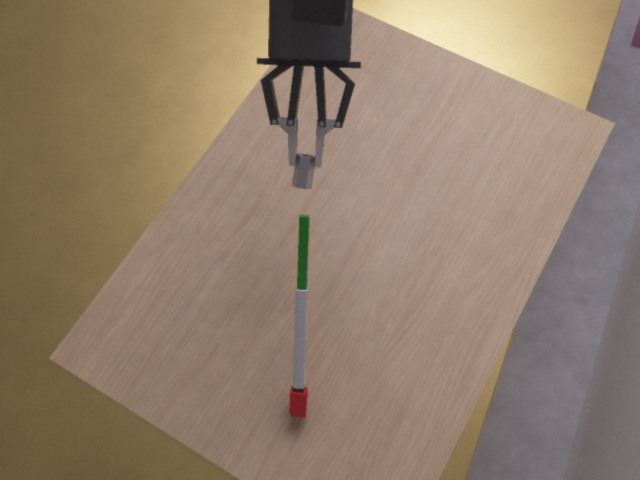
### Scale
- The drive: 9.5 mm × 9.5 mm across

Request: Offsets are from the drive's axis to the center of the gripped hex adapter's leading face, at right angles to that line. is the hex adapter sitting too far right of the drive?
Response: no
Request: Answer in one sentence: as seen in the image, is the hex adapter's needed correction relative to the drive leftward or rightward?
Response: Its needed correction is rightward.
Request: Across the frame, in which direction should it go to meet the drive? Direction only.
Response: right
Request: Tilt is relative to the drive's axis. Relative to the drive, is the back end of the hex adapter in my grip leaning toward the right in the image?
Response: Yes
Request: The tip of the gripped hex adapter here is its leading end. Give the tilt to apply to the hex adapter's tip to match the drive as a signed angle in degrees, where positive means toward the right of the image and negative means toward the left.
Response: +7°
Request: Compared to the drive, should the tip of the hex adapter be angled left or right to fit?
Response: Right.
